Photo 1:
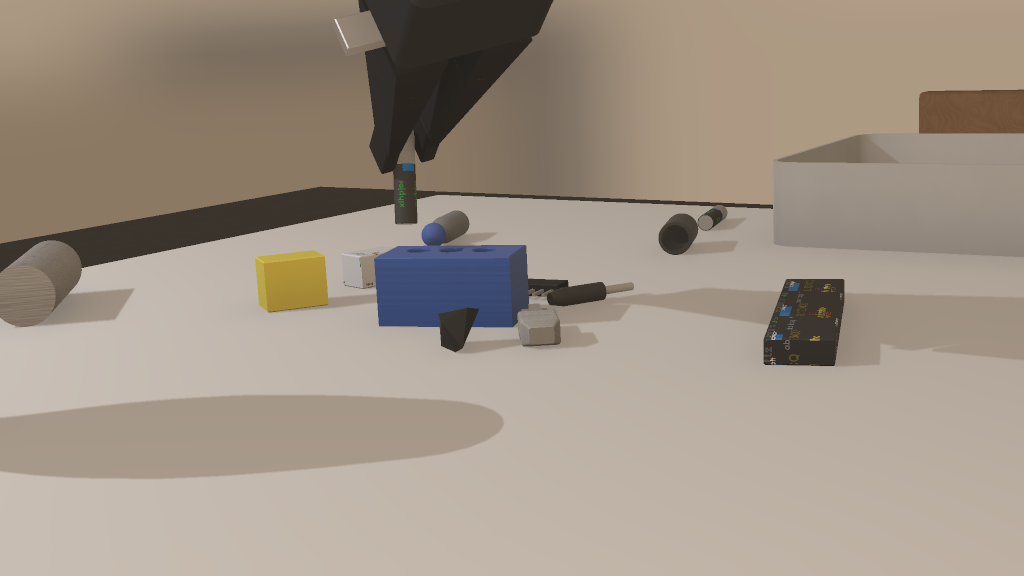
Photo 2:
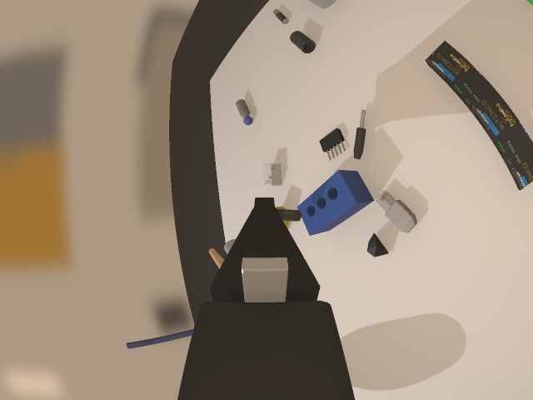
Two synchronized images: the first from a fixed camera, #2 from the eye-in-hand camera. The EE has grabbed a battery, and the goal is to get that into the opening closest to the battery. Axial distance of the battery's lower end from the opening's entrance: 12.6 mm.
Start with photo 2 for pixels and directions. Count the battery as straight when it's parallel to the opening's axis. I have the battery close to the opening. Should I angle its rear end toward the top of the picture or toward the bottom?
Bottom

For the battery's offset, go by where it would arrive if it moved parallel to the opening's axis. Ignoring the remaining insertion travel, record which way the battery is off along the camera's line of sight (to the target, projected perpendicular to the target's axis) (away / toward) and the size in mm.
Away, 4.6 mm

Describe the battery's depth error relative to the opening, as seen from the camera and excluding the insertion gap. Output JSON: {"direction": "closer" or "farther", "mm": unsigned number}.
{"direction": "farther", "mm": 4.6}

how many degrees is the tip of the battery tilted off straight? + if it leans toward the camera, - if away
+6°

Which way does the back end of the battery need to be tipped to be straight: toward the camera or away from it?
The back end needs to be tipped toward the camera.
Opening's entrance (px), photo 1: [419, 250]
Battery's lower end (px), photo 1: [406, 224]
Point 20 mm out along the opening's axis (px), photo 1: [416, 207]
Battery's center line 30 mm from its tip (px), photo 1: [403, 159]
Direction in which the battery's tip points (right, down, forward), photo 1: [0.04, 1.00, 0.00]
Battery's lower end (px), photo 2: [298, 215]
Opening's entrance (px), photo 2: [310, 211]
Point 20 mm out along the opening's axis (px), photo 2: [295, 213]
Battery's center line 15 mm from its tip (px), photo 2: [285, 215]
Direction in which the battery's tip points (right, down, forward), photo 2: [0.89, 0.08, 0.46]
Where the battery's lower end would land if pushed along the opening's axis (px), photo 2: [307, 214]
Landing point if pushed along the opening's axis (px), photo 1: [408, 250]
